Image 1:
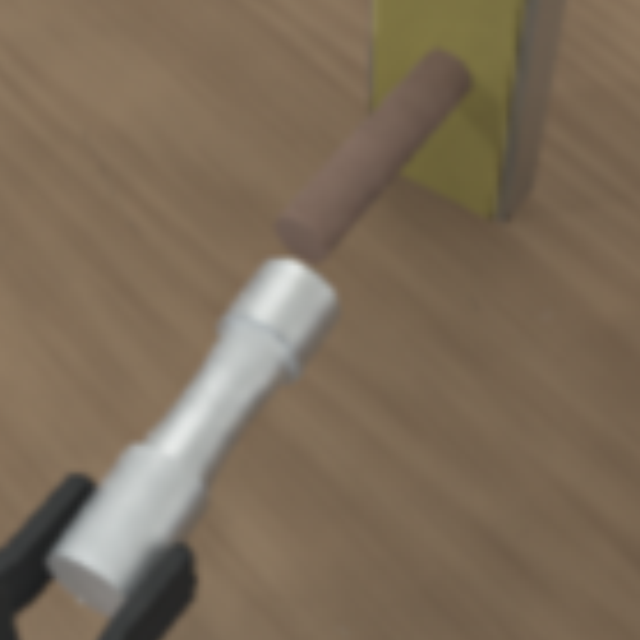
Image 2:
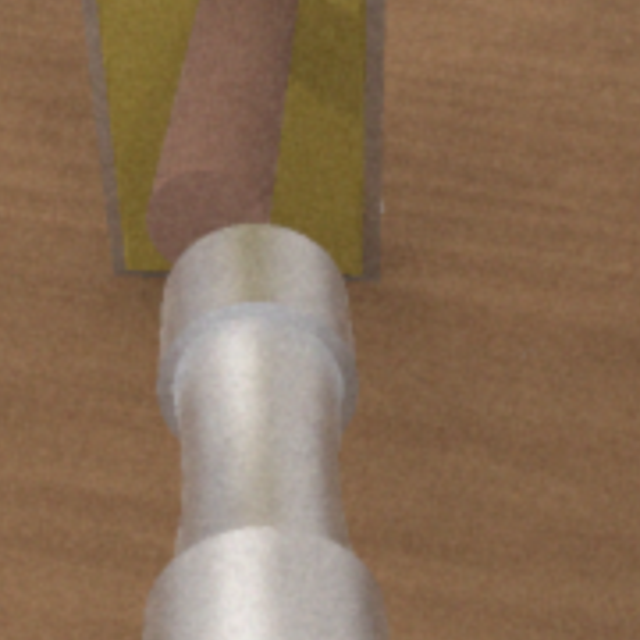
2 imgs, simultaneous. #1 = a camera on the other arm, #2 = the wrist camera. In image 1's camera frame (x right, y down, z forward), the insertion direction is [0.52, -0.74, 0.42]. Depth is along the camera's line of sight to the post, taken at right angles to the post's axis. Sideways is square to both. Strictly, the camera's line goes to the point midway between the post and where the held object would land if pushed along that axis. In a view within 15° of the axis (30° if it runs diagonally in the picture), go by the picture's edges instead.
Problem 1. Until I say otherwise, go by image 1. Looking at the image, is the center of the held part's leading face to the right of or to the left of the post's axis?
Right

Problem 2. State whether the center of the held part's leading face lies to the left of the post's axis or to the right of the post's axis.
Right

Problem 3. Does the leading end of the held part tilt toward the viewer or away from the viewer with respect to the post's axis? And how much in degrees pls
Away, 7 deg

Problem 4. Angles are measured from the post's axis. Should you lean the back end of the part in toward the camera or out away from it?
away

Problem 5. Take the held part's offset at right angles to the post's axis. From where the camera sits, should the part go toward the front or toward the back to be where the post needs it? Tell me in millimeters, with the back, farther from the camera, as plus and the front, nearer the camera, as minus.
-1.6 mm

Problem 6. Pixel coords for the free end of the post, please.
(300, 240)

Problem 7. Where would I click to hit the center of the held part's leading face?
(299, 293)

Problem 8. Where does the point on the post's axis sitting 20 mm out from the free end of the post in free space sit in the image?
(234, 316)

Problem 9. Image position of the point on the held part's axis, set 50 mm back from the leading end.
(149, 503)

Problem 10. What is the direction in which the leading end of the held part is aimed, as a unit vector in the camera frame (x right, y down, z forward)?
[0.43, -0.74, 0.51]

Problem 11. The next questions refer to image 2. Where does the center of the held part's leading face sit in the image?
(255, 306)

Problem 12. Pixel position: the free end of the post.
(207, 224)

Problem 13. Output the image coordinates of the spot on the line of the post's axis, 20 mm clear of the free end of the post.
(183, 348)

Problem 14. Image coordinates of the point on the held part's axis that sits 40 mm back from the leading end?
(264, 580)

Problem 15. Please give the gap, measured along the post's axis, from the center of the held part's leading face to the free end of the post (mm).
7.5 mm

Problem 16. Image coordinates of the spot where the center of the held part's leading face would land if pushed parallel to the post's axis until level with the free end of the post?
(261, 262)

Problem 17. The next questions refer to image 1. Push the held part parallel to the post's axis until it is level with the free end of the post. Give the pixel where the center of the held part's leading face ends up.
(323, 265)

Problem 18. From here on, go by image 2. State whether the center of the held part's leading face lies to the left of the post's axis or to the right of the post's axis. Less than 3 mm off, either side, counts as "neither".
Right

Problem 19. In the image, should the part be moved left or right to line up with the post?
Left

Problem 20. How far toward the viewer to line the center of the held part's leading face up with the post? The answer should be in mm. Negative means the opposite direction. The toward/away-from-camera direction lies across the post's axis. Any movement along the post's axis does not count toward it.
+3.1

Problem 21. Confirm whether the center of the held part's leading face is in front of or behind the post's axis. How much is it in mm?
Behind, 3.1 mm

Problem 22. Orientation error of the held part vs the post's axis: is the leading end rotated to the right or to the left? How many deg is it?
Left, 4 deg
